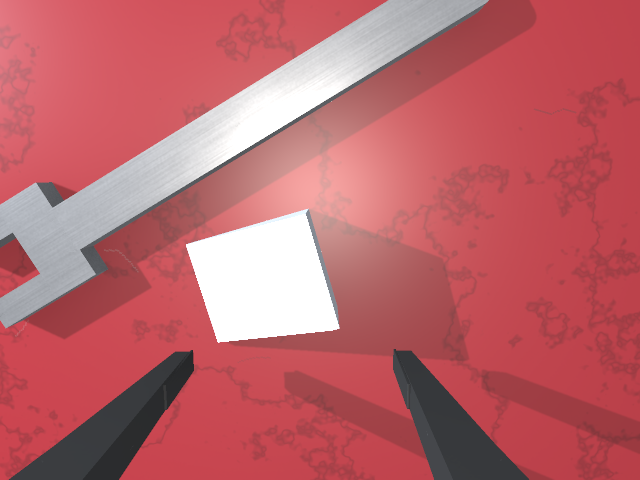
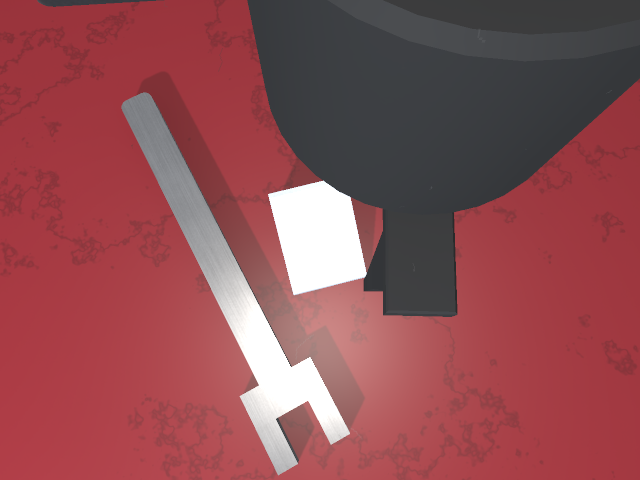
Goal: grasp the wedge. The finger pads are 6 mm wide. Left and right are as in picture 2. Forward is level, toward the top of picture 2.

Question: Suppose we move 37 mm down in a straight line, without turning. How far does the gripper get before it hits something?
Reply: About 18 mm
